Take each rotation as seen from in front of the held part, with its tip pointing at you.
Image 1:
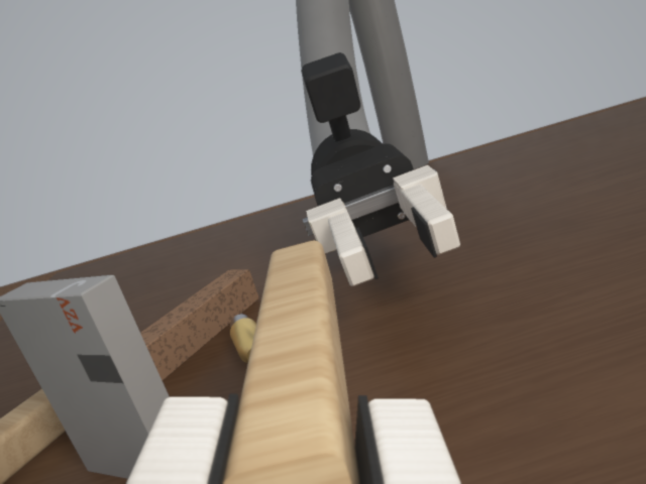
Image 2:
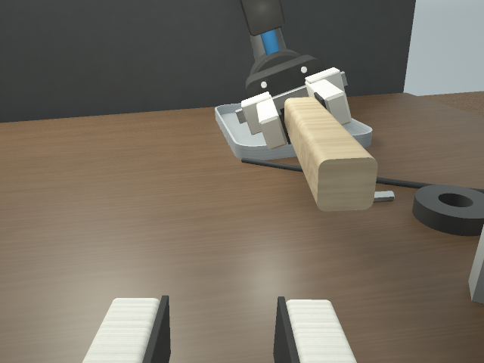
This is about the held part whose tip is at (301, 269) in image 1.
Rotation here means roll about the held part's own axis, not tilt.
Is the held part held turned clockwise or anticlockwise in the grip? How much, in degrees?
Clockwise, 17 degrees
